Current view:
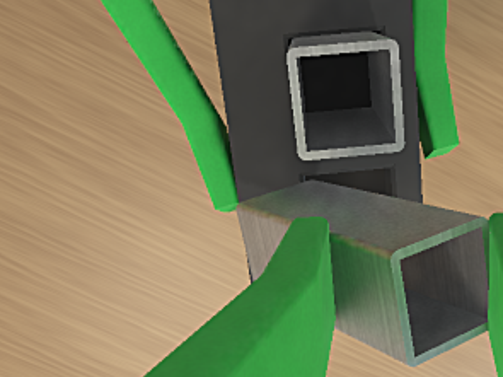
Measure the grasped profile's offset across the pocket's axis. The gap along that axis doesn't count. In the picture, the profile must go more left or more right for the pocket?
More right
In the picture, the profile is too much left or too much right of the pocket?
Too much left
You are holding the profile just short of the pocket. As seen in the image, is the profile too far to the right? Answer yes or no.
No
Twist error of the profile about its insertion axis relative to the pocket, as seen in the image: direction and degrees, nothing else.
counterclockwise 5°
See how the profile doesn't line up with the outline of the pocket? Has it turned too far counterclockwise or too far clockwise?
counterclockwise
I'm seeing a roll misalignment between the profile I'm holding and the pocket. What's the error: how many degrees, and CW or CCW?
5° CCW
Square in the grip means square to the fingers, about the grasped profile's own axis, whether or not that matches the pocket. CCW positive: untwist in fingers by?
-9°
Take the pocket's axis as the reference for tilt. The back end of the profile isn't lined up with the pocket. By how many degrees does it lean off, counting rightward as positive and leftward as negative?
+30°
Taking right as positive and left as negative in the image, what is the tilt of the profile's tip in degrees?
-30°
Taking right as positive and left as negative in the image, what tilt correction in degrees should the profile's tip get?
30°
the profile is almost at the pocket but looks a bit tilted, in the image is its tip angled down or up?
its tip is angled down.
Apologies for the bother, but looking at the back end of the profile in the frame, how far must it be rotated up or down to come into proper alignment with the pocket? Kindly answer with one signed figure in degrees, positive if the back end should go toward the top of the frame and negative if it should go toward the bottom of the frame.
-4°
